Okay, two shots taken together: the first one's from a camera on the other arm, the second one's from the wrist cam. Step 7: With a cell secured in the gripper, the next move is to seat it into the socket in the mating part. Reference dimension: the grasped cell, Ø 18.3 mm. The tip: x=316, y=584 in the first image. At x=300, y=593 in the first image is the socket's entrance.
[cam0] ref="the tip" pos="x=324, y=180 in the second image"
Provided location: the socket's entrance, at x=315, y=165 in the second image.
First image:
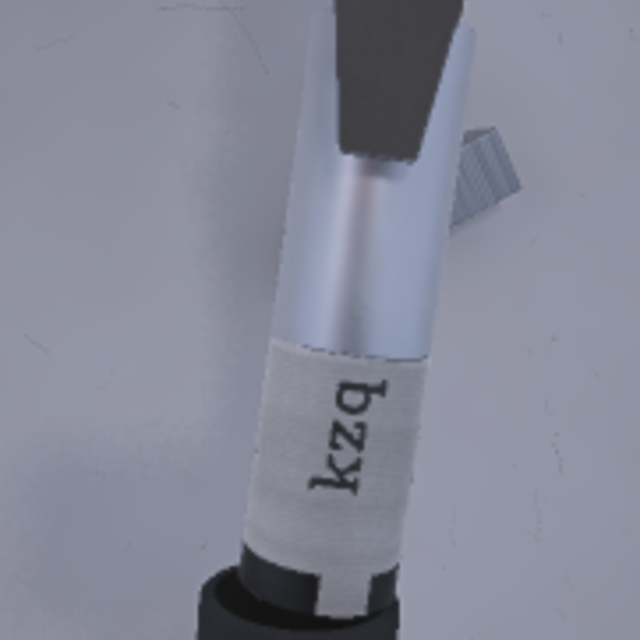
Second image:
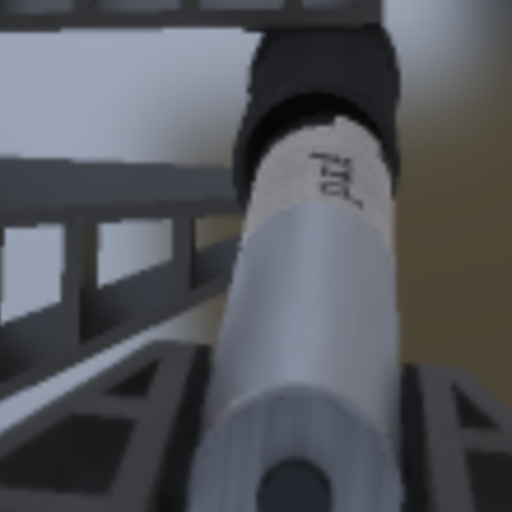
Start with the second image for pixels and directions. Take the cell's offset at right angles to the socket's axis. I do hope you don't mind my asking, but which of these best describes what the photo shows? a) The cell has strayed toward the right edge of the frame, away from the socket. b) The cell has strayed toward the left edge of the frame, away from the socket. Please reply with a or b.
a
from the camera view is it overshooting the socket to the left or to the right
to the right
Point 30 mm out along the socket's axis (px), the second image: x=306, y=252
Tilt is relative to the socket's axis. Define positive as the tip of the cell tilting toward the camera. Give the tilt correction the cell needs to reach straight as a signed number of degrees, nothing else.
-4
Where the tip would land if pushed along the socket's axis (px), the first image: x=316, y=590
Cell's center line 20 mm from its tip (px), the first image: x=340, y=417
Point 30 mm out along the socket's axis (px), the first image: x=318, y=336
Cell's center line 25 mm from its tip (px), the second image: x=315, y=268
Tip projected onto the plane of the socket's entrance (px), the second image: x=324, y=179
